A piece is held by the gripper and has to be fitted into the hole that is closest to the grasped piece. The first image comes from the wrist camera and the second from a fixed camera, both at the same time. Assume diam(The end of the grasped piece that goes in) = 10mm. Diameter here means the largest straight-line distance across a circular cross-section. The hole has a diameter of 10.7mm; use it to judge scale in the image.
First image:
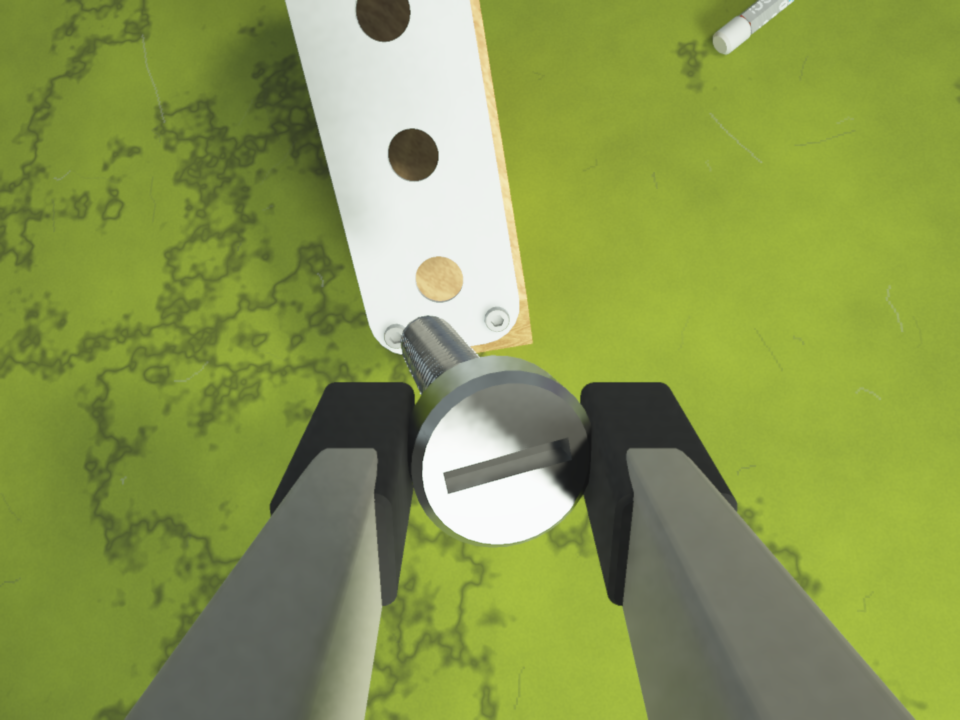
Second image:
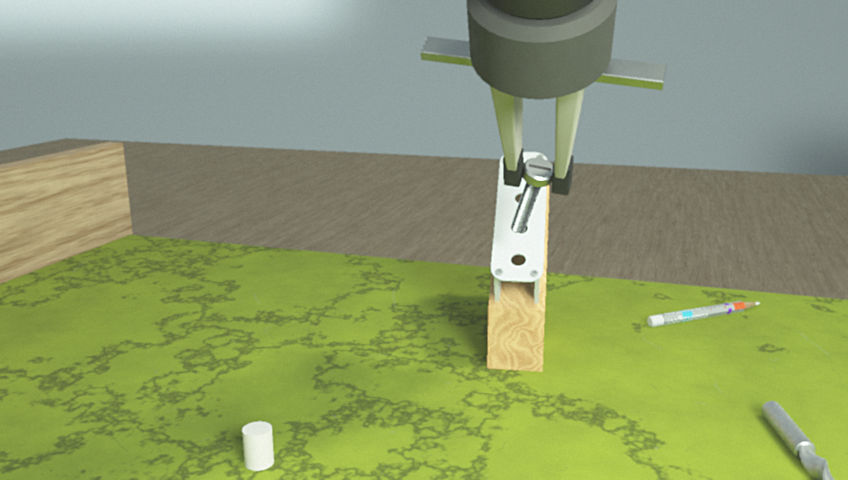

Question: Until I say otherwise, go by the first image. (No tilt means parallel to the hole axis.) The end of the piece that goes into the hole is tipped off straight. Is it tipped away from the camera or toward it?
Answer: away

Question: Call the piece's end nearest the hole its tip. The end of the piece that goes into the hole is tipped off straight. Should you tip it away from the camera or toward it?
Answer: toward

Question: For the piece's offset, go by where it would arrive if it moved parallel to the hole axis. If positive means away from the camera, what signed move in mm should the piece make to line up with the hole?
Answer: -0.7 mm

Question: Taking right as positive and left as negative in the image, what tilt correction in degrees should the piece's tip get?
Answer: 11°
